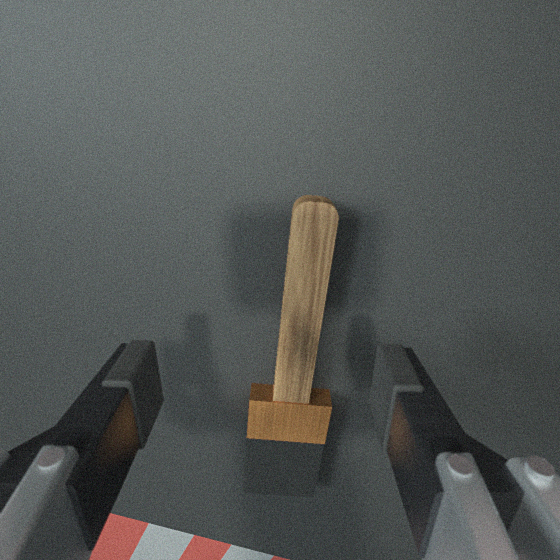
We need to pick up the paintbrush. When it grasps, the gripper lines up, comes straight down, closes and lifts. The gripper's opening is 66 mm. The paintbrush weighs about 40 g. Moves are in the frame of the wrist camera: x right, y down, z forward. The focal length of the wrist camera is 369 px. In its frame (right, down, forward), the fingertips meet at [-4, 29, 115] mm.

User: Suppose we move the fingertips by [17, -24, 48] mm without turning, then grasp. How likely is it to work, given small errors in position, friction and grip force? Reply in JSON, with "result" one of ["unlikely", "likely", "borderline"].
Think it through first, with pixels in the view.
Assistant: Open fingertips: [233, 290] and [383, 292]
Their height above the table: 9 mm
Way in: clear.
The fingers overlap it by 3 mm from their tips.
Width at the pads: 19 mm
Once gripped, the pads press on it head-on.
Weight: about 40 g
Center of mass: [290, 394], 61 mm horizontally from the middle of where it's gripped
The pads can hold that.
Answer: {"result": "likely"}

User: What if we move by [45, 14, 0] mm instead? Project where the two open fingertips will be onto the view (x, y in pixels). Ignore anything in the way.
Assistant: [303, 415] and [516, 419]

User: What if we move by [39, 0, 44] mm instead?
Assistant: [283, 346] and [437, 348]
